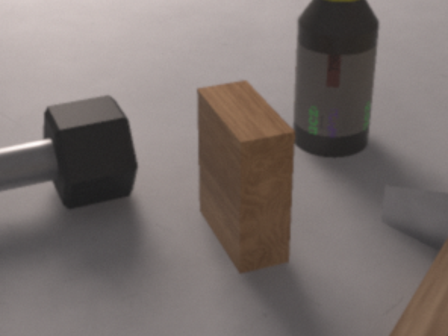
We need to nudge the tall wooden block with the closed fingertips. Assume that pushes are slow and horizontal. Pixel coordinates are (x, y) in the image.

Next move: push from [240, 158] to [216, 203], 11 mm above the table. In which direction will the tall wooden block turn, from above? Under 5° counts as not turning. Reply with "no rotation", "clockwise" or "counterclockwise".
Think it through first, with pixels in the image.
In the image, it goes mostly down.
The center of mass is at [242, 174]. Projected to the push's height, it's at [242, 218].
The push's line passes left of the center of mass.
Pushing down, left of the center of mass, turns it counterclockwise.
Answer: counterclockwise
